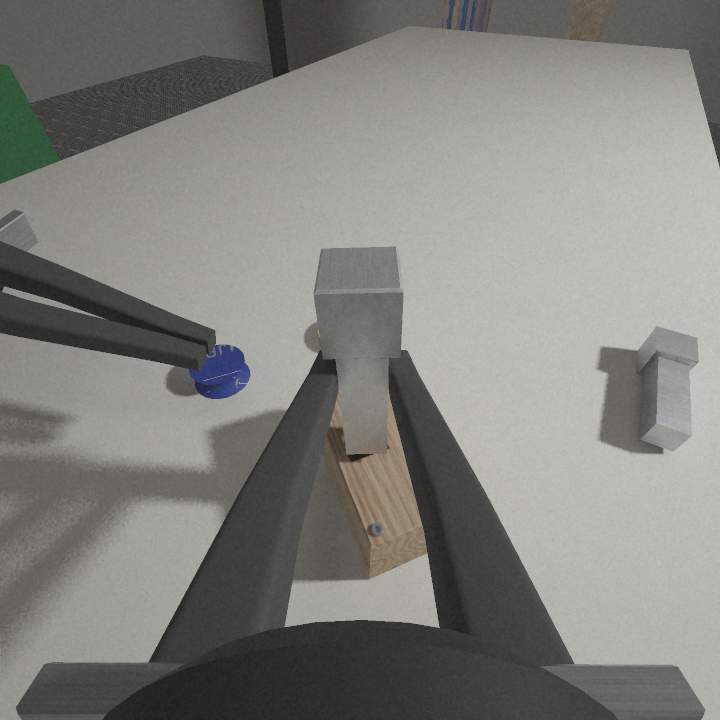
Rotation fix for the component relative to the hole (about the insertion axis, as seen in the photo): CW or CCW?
CCW

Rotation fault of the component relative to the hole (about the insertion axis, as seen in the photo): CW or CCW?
CW

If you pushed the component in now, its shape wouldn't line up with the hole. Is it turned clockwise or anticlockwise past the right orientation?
It's turned clockwise past it.

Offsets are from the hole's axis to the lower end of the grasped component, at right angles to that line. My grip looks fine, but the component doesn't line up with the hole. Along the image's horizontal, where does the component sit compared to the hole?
To the right of it.

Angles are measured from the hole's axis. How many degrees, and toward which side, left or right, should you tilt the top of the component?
2 degrees, right

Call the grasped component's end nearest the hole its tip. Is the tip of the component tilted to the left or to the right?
The tip is tilted to the right.

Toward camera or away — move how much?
3.8 mm away from the camera.

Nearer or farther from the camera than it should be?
nearer

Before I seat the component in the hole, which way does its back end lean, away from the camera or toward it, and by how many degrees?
Away from the camera, by 3 degrees.

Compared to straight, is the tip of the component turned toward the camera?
Yes
